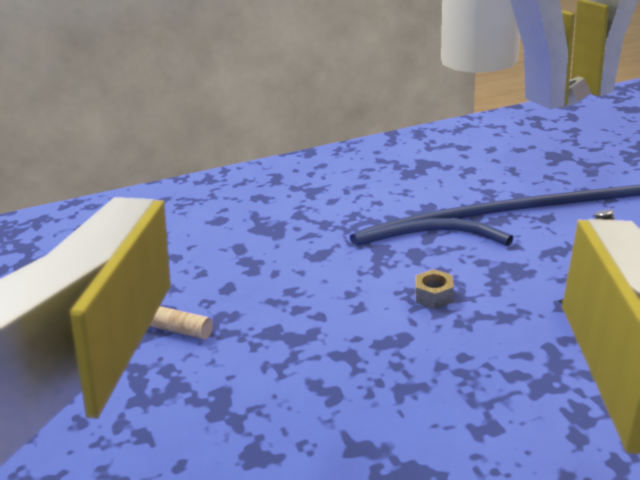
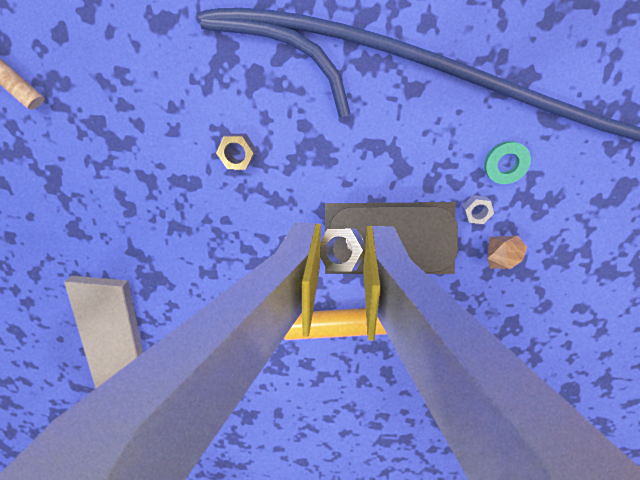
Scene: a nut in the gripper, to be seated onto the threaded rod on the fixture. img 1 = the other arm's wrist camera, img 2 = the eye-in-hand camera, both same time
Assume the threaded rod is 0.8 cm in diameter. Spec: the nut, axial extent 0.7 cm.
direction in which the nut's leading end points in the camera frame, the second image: [0.36, -0.02, 0.93]
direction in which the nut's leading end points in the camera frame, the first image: [0.50, 0.83, 0.24]
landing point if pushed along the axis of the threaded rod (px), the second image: [345, 241]
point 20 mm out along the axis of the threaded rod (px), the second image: [356, 245]
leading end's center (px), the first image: [573, 100]
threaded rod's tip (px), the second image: [355, 242]
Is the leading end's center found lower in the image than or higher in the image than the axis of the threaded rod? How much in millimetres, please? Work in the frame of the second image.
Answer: 0 mm
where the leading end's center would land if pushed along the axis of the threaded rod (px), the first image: [594, 214]
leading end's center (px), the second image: [345, 249]
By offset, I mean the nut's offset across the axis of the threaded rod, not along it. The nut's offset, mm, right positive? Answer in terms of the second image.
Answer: -4 mm
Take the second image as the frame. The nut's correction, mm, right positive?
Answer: 4 mm
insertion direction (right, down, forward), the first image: [0.24, 0.96, 0.16]
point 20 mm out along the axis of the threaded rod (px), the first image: [594, 163]
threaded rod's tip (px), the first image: [603, 212]
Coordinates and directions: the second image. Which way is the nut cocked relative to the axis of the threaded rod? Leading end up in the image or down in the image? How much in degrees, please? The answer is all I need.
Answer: down, 1°
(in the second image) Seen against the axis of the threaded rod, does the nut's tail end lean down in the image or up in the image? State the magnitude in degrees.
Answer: up, 1°
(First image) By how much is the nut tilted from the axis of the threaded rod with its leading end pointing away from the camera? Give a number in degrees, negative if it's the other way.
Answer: 11
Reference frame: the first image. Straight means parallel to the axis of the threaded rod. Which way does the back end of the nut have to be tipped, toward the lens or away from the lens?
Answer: Away from the lens
